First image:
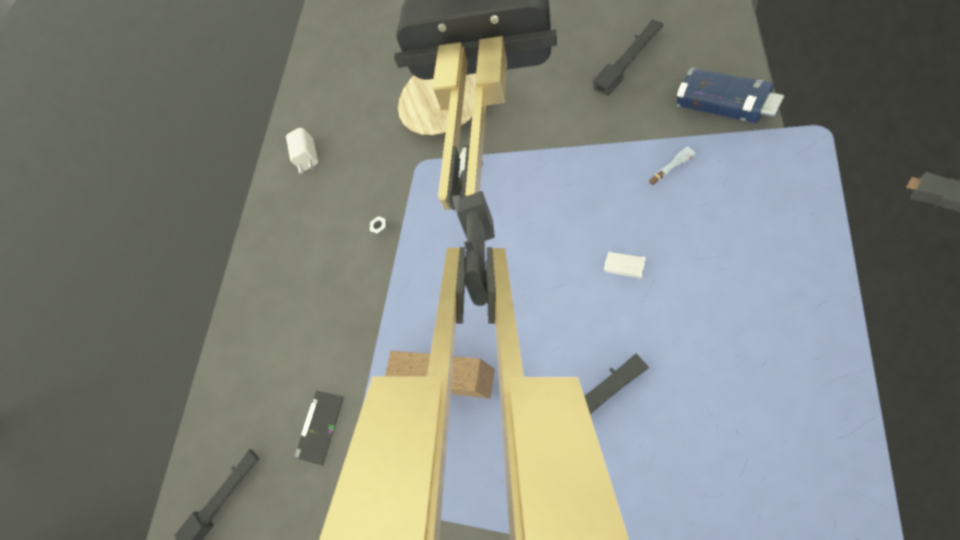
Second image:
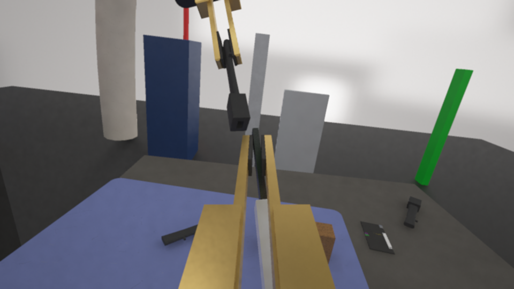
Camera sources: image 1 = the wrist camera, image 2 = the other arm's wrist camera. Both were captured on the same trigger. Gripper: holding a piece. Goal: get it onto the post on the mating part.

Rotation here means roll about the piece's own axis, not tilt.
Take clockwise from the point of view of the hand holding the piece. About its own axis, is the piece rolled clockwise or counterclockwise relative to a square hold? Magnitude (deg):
counterclockwise, 20 degrees
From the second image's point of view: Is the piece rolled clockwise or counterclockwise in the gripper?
clockwise
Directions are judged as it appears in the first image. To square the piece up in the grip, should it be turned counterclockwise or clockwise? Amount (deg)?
clockwise, 20 degrees
